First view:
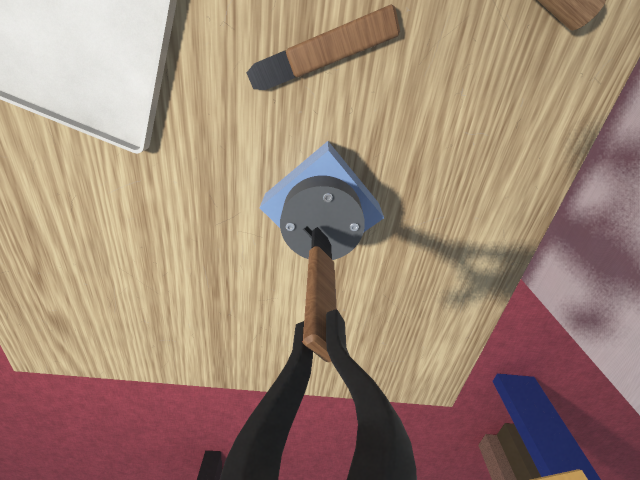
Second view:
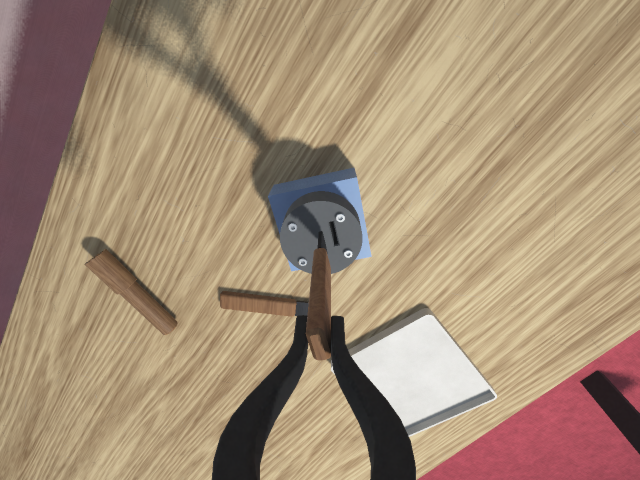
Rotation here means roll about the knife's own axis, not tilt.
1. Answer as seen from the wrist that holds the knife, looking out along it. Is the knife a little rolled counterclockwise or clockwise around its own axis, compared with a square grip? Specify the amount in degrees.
Counterclockwise, 13°
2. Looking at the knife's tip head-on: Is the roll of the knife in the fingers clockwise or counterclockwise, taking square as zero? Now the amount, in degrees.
Clockwise, 13°
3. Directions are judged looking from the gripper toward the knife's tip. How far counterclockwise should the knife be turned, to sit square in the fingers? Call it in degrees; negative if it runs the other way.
-13
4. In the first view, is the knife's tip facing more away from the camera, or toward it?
Away
